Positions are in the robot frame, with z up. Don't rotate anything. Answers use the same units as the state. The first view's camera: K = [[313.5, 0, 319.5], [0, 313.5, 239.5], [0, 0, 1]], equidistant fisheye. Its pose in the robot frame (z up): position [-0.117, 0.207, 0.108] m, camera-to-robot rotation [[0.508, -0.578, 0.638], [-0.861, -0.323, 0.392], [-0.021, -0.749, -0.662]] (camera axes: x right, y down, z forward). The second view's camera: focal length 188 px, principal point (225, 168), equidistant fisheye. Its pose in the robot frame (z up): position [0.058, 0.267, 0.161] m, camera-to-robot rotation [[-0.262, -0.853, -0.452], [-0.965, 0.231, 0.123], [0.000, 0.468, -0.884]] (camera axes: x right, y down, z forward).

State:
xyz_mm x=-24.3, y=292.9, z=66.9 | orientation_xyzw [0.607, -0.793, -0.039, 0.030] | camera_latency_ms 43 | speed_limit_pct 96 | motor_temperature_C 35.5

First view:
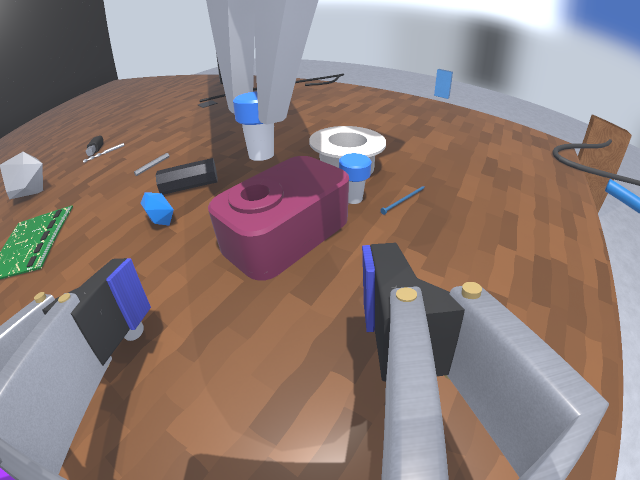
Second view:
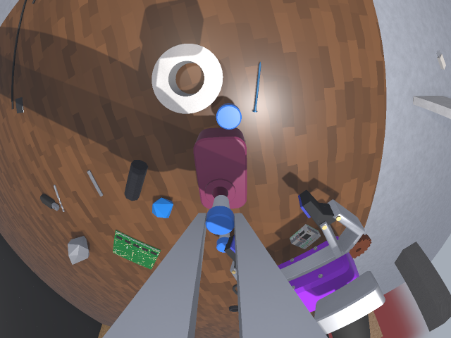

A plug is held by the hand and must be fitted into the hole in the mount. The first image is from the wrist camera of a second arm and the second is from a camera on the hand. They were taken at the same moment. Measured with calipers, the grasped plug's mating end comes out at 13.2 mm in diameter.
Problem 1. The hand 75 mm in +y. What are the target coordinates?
x=-24.3, y=367.9, z=66.9
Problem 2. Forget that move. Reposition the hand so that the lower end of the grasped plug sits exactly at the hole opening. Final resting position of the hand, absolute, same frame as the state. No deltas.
x=-29.1, y=295.7, z=49.4
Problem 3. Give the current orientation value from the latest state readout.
[0.607, -0.793, -0.039, 0.030]
